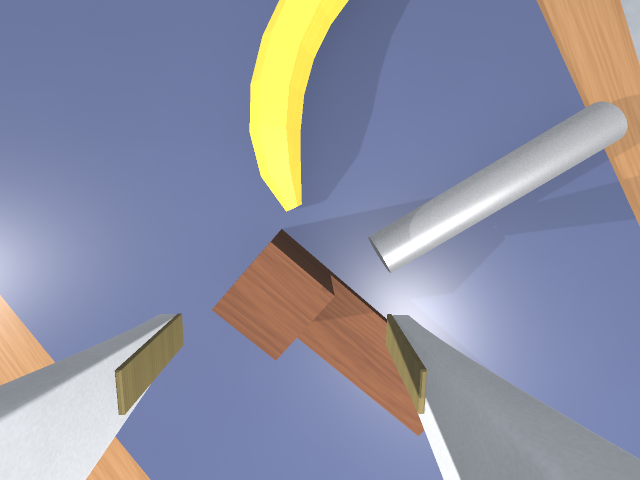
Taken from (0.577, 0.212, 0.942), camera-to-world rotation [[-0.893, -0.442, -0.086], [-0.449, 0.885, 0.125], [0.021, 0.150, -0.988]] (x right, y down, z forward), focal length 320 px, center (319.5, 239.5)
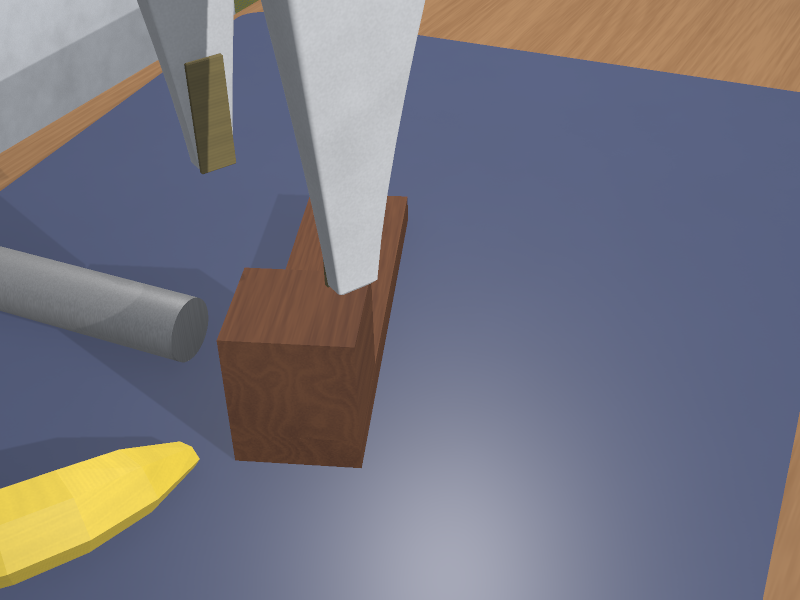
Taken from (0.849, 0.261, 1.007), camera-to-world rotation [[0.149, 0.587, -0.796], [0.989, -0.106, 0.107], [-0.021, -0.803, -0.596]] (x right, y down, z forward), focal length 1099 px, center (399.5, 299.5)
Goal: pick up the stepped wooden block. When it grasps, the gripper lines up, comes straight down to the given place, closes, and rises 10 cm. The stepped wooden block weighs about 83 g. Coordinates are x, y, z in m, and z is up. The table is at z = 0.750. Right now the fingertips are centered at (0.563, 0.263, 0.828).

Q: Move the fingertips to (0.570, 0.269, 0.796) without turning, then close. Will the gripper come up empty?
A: Yes.

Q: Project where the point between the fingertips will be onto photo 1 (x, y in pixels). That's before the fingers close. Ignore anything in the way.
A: (273, 305)

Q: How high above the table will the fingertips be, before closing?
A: 0.046 m
